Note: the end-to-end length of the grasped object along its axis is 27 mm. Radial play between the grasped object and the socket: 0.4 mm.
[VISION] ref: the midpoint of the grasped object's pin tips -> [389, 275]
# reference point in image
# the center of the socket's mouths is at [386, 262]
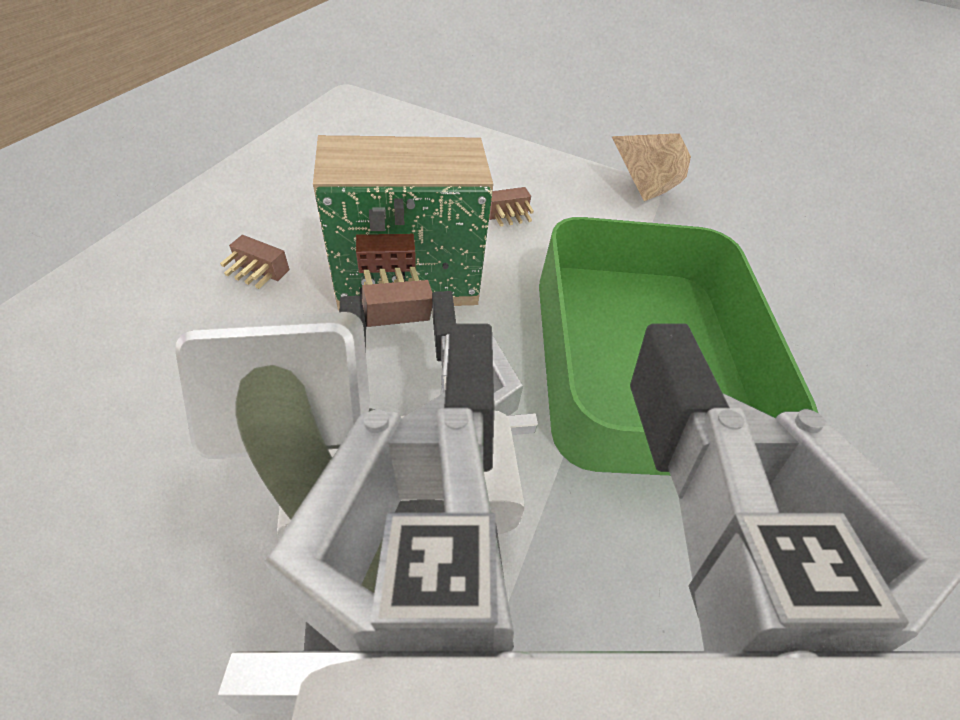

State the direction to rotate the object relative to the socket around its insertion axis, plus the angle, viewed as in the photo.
counterclockwise, 6.3°
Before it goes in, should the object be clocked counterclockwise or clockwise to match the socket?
counterclockwise
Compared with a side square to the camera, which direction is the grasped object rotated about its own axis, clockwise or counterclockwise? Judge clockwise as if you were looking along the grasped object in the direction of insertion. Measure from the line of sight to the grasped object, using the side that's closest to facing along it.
clockwise
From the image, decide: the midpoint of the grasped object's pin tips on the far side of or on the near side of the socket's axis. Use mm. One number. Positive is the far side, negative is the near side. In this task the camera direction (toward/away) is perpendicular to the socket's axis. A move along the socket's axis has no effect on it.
0
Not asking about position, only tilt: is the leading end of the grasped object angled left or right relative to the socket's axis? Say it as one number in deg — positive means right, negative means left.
-10.0
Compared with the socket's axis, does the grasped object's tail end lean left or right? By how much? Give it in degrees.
10.0° right
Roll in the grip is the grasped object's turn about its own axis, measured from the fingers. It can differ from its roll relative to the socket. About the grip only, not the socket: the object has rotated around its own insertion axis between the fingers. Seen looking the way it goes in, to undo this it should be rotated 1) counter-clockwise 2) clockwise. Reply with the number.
1
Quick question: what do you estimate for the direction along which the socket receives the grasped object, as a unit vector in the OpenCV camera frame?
[-0.14, -0.79, 0.59]
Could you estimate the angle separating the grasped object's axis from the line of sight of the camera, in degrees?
45.1
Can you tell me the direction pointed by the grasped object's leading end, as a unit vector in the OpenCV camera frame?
[-0.30, -0.79, 0.54]
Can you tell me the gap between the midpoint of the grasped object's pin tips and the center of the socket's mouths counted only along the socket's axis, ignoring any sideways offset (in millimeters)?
10
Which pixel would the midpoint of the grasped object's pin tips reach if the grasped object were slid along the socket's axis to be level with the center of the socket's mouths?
[388, 263]
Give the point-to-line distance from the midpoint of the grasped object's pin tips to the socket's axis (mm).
1
